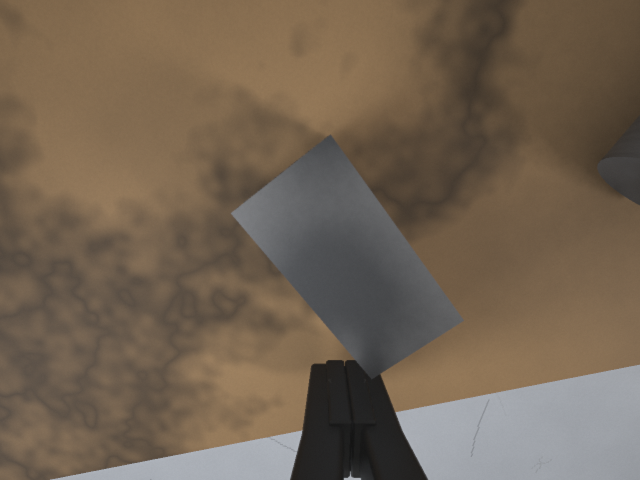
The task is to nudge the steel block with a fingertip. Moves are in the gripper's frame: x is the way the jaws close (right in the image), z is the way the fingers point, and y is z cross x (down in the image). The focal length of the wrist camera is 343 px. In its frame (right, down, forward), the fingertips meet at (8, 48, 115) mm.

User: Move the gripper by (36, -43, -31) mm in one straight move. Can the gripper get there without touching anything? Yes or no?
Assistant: No

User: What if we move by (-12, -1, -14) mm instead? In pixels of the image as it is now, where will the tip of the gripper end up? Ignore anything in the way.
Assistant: (308, 414)

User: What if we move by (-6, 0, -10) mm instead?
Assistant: (327, 404)

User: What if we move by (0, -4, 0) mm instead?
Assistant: (344, 374)

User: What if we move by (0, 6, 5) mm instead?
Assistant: (342, 389)

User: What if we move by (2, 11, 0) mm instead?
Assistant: (347, 409)
